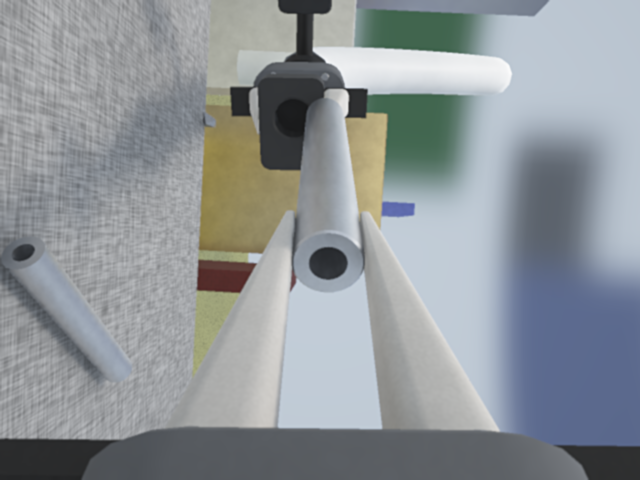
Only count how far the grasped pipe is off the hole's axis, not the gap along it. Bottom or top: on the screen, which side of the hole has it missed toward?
top
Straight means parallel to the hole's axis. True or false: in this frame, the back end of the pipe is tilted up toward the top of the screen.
False
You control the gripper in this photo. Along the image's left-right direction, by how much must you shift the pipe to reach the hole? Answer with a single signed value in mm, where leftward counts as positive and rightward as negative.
+15.6 mm
